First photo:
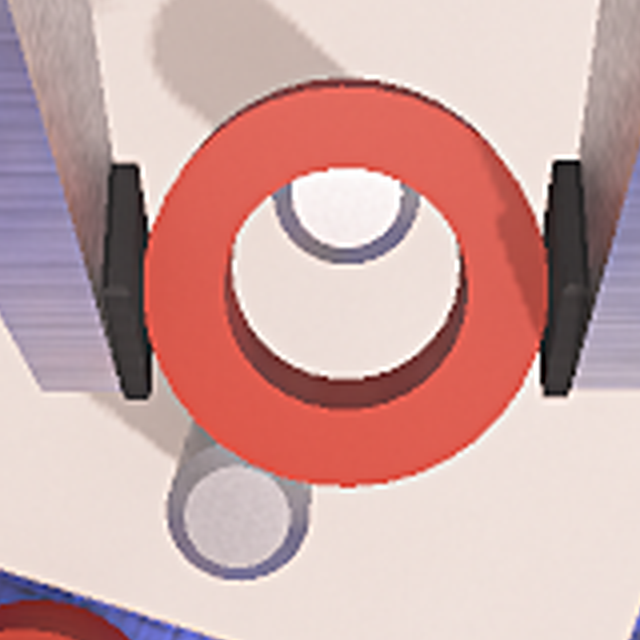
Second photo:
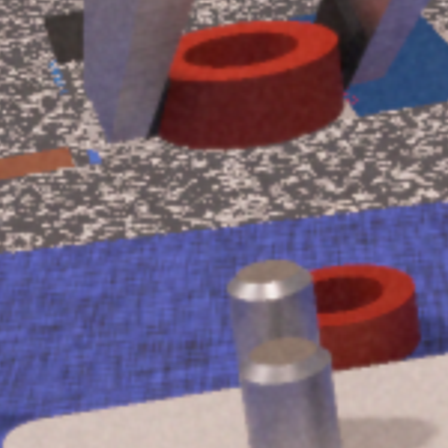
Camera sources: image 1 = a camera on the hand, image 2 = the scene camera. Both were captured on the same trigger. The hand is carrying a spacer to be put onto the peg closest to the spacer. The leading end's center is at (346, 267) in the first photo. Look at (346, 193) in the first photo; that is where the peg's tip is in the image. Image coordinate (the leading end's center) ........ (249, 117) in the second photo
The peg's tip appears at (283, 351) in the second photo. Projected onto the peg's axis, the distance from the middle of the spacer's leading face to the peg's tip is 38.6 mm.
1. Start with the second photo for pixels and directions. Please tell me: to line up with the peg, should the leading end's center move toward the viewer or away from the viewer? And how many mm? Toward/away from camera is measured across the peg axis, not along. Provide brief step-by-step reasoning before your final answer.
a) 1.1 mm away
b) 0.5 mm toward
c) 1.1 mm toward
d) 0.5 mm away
Leading end at (249, 117), peg at (283, 351)
Gap along the axis ≈ 38.6 mm
Pushed straight on, it lands at (280, 349)
Its miss has a component of 2.8 px away from the viewer
Scale that way ≈ 2.59 px/mm
Offset = 2.8 / 2.59 = 1.1 mm
Answer: c
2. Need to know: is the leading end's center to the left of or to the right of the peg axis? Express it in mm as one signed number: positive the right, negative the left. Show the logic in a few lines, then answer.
Leading end at (249, 117), peg at (283, 351)
Gap along the axis ≈ 38.6 mm
Pushed straight on, it lands at (280, 349)
Its miss has a component of 1.9 px to the left
Scale that way ≈ 6.47 px/mm
Offset = 1.9 / 6.47 = 0.3 mm
Answer: -0.3
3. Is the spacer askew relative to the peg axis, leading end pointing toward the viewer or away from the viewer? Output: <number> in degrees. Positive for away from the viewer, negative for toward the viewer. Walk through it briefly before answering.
If it were straight, the spacer would be seen about 72° from end-on
It's seen about 72° from end-on
Its rear end leans 72 - 72 = 0°
Answer: 0
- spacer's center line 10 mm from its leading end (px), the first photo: (346, 289)
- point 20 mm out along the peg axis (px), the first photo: (346, 221)
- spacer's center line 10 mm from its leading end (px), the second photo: (241, 55)
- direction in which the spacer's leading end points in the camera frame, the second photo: [0.08, 0.95, 0.31]
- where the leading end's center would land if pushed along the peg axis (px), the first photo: (345, 205)
